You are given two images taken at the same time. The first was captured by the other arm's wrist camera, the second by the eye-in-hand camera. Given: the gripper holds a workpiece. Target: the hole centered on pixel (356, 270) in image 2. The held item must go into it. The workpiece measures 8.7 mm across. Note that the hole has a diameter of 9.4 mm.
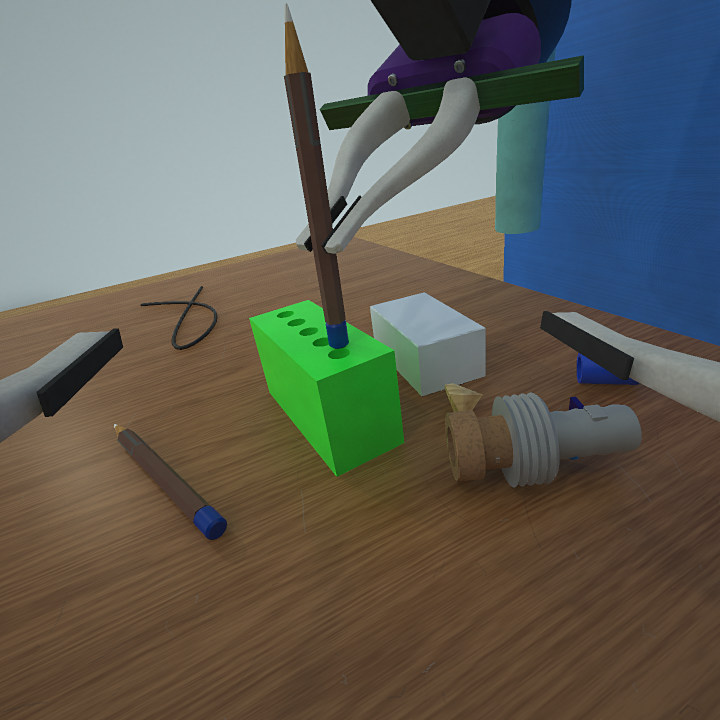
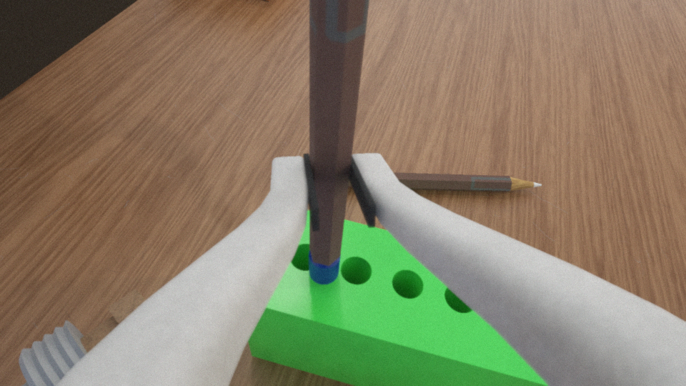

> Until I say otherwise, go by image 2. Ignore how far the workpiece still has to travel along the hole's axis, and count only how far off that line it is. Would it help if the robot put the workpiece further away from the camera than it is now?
Yes
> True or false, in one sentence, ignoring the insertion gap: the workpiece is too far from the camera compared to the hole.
False, it is not too far from the camera.
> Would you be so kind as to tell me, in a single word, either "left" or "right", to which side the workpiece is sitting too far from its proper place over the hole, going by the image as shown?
left
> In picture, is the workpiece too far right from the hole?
No
